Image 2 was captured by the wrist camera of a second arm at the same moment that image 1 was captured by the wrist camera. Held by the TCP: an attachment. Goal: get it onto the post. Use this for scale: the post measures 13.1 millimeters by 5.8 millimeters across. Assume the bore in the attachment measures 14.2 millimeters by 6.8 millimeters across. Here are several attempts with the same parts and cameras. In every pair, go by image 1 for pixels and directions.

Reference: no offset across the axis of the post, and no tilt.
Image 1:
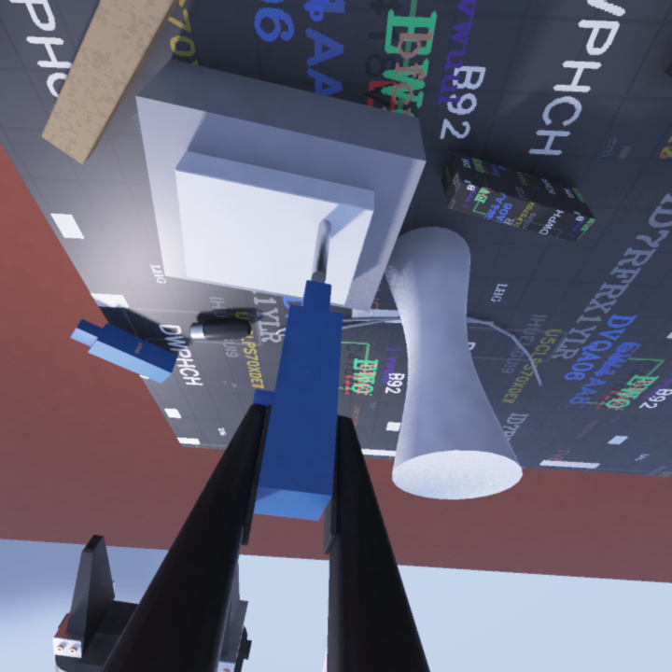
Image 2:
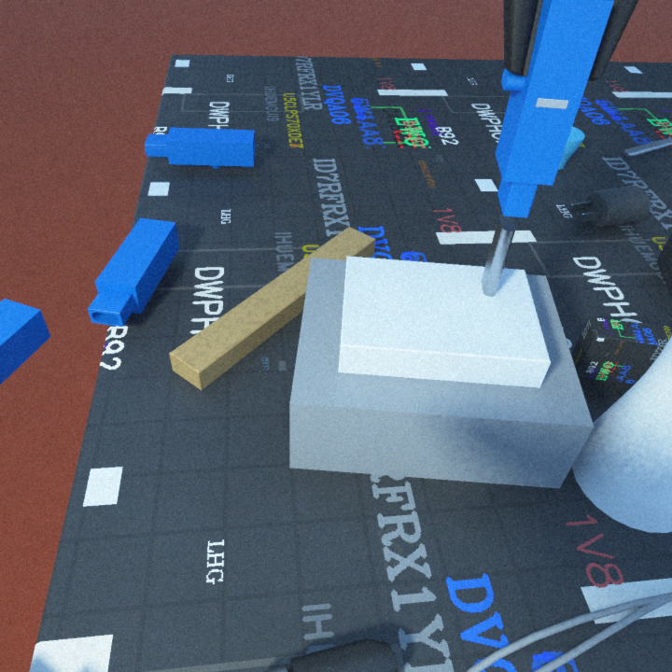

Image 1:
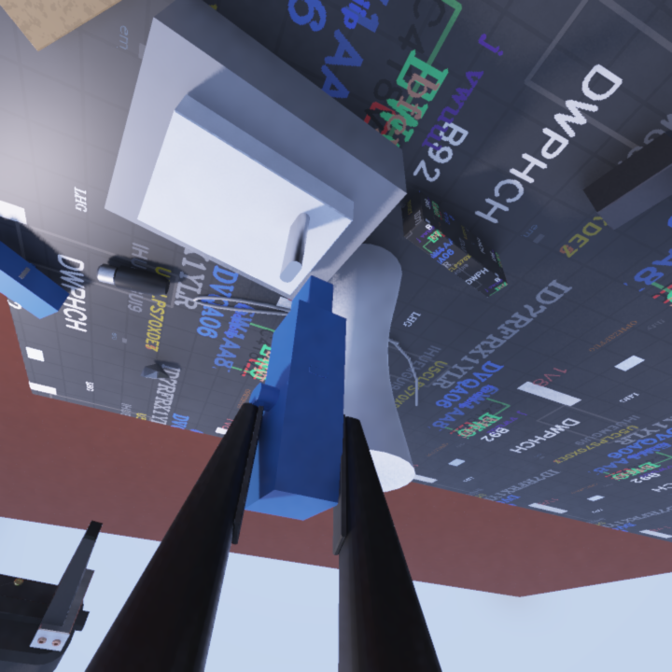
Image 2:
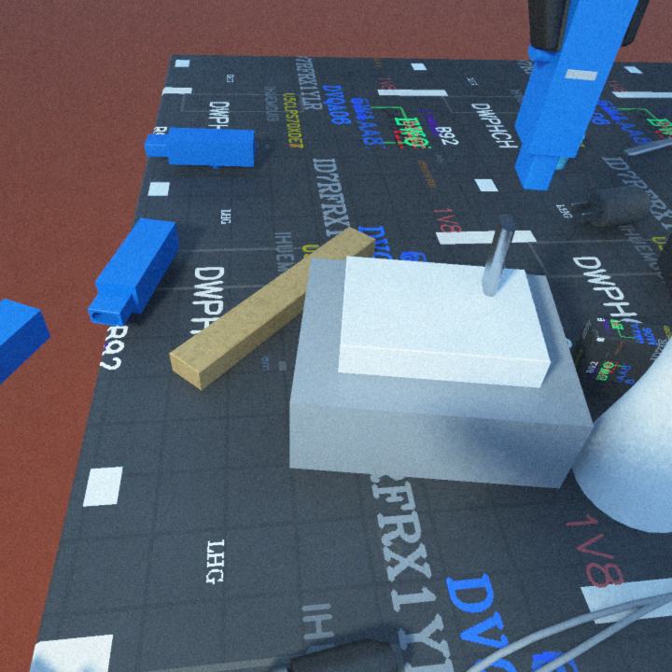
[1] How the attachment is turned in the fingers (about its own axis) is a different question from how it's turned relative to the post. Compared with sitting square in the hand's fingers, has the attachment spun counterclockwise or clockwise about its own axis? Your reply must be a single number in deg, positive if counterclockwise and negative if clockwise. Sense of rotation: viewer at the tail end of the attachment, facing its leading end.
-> -19
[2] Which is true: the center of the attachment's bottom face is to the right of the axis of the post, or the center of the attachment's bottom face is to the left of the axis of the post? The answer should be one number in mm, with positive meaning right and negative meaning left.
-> 9.9
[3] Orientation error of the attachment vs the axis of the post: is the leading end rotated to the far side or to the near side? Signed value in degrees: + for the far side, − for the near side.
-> -2
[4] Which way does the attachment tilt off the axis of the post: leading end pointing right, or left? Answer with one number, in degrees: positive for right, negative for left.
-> -1
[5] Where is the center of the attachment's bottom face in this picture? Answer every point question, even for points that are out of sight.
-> (312, 293)
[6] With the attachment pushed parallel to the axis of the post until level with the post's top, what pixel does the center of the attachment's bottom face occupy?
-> (315, 266)
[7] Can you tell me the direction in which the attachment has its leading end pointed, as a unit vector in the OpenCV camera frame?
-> [0.04, -0.79, 0.61]

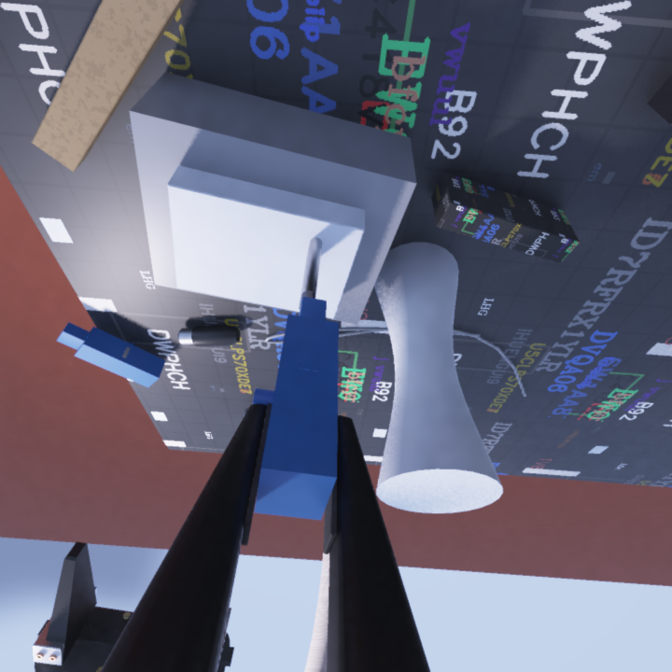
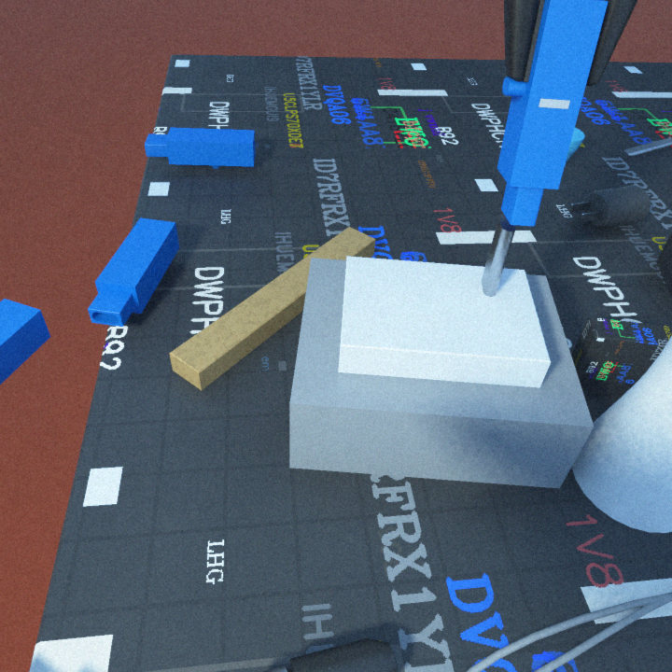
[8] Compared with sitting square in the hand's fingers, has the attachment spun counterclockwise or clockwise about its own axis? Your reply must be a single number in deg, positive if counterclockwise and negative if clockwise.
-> 0
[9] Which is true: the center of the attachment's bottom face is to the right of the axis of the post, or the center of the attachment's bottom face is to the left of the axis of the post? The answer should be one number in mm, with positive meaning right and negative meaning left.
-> 2.4
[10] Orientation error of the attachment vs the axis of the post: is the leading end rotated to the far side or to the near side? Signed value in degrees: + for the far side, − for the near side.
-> 11
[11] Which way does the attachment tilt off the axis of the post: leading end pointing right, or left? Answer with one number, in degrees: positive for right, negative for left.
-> -1
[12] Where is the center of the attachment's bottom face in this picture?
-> (311, 315)
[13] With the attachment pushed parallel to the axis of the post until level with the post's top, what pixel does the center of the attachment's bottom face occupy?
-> (312, 307)
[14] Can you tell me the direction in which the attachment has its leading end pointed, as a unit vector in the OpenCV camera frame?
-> [0.01, -0.63, 0.77]

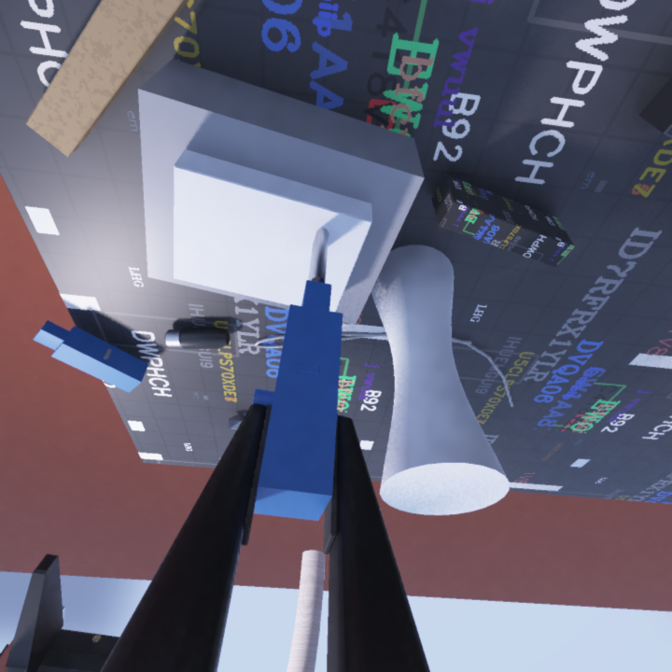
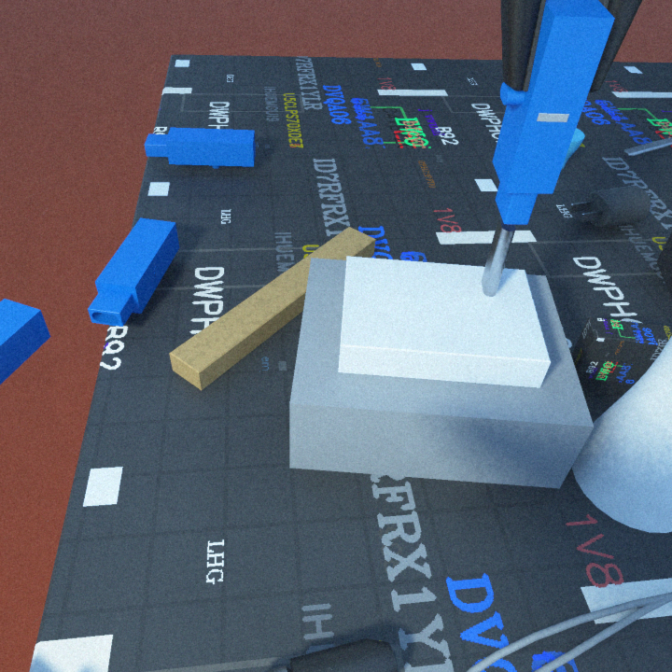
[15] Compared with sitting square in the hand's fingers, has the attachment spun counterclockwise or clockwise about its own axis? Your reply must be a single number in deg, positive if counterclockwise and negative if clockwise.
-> 0
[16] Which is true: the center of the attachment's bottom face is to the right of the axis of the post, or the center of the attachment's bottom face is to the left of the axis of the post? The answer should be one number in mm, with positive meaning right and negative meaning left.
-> 0.4
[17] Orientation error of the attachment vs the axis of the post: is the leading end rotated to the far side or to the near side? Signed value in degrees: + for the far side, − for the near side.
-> -3
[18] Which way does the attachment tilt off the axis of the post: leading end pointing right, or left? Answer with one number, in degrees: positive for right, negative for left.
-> 1
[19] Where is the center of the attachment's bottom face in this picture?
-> (315, 297)
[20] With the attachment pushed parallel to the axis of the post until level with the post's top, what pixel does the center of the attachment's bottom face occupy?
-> (316, 289)
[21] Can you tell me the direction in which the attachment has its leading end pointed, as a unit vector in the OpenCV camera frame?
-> [0.05, -0.76, 0.64]

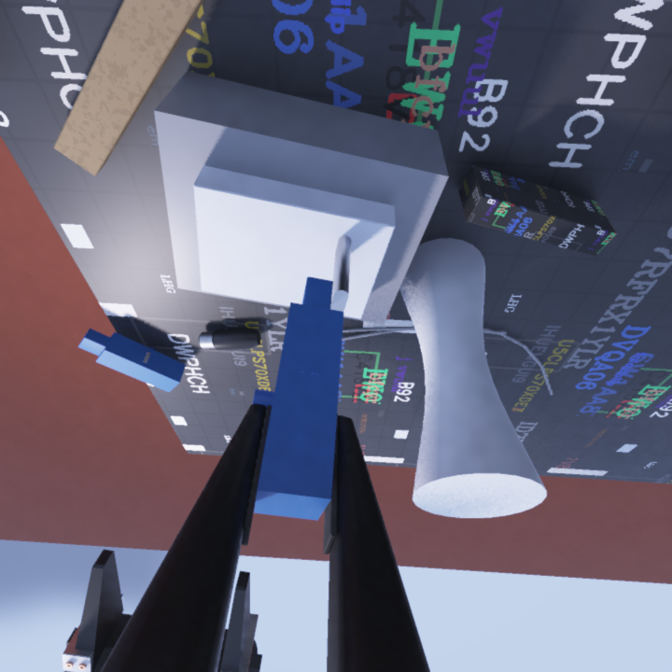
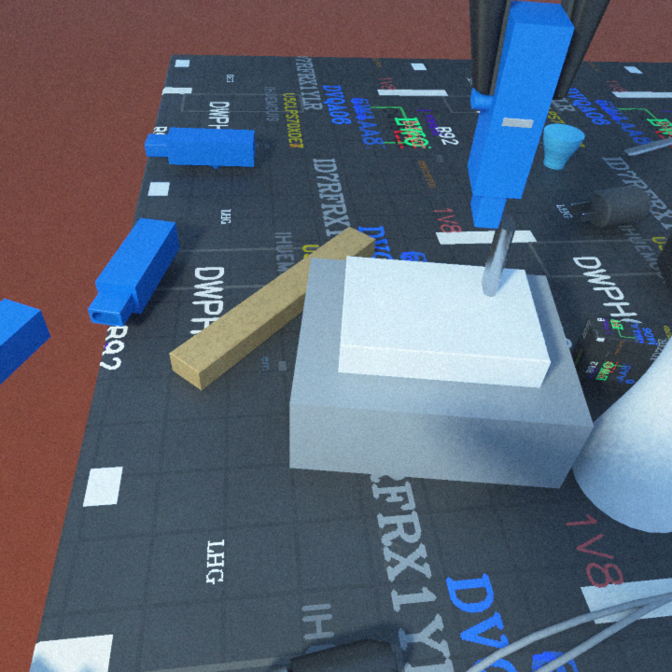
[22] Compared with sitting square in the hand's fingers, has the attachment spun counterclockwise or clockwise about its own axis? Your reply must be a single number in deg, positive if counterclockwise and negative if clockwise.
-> 0
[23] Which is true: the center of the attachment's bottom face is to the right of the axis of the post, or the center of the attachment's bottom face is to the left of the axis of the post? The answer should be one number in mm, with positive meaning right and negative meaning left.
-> -9.0
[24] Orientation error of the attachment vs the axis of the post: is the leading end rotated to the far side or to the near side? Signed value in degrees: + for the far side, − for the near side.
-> -2
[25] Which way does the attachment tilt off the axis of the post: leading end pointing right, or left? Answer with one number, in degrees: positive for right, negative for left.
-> 0
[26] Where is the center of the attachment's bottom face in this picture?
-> (316, 293)
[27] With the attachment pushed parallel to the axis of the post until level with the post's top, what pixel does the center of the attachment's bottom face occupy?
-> (316, 292)
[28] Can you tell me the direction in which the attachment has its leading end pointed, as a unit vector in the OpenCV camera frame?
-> [0.06, -0.79, 0.61]
